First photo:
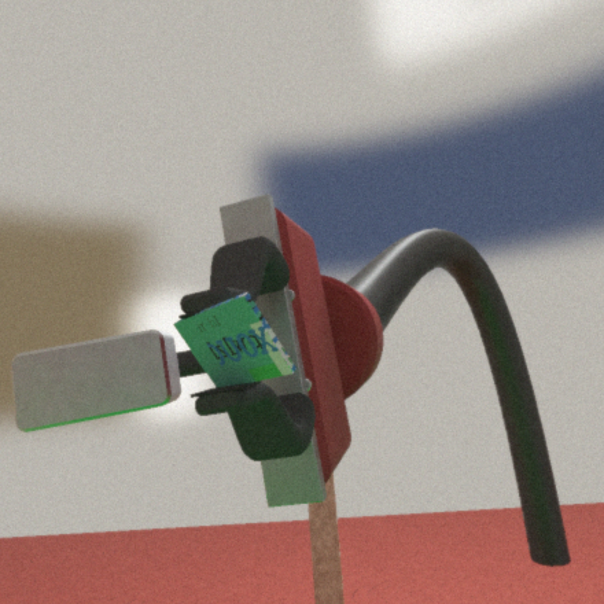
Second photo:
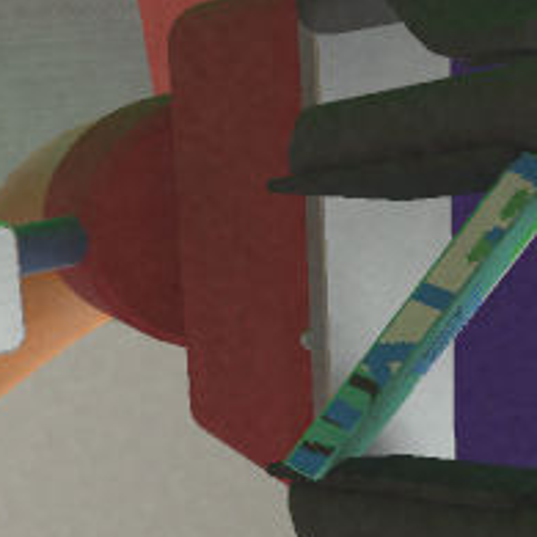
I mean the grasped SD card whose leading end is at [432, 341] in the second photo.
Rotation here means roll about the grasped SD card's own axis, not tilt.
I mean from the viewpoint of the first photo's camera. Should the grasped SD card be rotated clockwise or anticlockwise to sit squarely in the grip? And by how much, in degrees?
29° clockwise
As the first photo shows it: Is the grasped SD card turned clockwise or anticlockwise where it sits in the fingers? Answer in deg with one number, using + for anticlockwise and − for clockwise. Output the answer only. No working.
29
